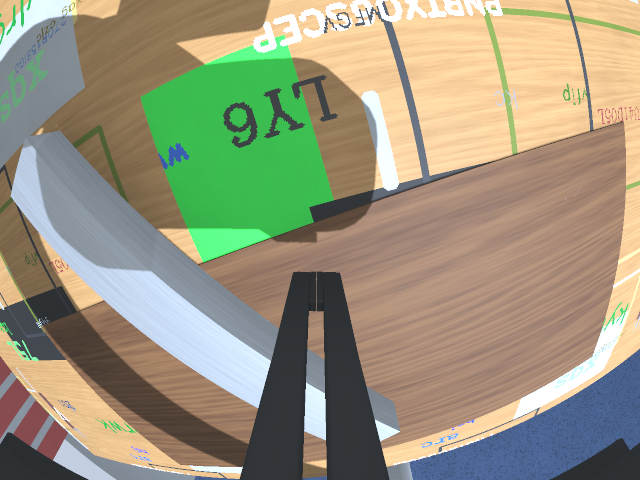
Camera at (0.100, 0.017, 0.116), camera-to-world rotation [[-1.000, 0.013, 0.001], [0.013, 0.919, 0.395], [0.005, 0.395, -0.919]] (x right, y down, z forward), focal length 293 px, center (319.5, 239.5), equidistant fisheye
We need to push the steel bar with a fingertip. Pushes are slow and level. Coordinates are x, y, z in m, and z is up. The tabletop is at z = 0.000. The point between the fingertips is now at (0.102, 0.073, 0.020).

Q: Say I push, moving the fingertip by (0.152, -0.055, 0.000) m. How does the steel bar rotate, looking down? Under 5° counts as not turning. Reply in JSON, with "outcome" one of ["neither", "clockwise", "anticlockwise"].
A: {"outcome": "anticlockwise"}

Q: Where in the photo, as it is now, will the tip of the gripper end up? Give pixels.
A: (16, 171)

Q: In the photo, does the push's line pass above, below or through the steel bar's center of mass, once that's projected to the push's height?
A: Above it
